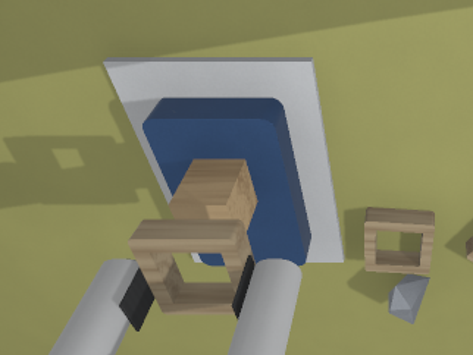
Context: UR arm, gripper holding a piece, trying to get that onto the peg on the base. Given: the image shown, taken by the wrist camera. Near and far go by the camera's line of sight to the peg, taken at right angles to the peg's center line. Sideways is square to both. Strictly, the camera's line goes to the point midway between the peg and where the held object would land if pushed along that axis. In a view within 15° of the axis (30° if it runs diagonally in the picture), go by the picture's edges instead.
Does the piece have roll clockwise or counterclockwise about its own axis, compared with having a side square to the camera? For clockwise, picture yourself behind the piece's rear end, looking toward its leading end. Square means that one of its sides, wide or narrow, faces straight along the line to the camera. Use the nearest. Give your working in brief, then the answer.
Across its leading end, its midline runs from (158, 258) to (254, 258)
Square to the camera, that would run from (157, 236) to (252, 278)
So it's rolled about 34° counterclockwise
Final answer: Counterclockwise
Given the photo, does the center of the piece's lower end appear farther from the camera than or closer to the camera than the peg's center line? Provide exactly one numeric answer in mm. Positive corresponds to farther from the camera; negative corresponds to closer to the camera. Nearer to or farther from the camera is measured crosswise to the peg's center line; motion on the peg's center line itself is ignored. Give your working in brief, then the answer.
Leading end at (206, 258), peg at (206, 227)
Gap along the axis ≈ 14.9 mm
Pushed straight on, it lands at (220, 224)
Its miss has a component of 8.6 px closer to the camera
Scale that way ≈ 2.34 px/mm
Offset = 8.6 / 2.34 = 3.7 mm
Final answer: -3.7
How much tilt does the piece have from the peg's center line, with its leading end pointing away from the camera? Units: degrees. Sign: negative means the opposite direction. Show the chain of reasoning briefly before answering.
Leading end at (206, 258)
10 mm back along its center line: (194, 281)
If it were straight, that would be at (195, 283)
The difference has a component of 1.5 px closer to the camera
At about 2.37 px/mm, that's 1.5 / 2.37 = 0.6 mm
Its rear end leans asin(0.6 / 10) = 3° that way, so its leading end points farther from the camera
Final answer: 3
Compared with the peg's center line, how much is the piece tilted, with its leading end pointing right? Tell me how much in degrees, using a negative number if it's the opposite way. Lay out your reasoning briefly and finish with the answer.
Leading end at (206, 258)
10 mm back along its center line: (194, 281)
If it were straight, that would be at (195, 283)
The difference has a component of 1.6 px left
At about 4.04 px/mm, that's 1.6 / 4.04 = 0.4 mm
Its rear end leans asin(0.4 / 10) = 2° that way, so its leading end points right
Final answer: 2
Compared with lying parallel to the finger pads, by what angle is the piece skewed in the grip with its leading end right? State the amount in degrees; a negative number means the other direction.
0
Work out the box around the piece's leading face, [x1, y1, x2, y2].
[140, 218, 264, 293]
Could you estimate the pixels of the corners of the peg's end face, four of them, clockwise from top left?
(168, 205), (225, 205), (240, 247), (187, 247)
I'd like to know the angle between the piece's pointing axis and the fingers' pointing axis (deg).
5°
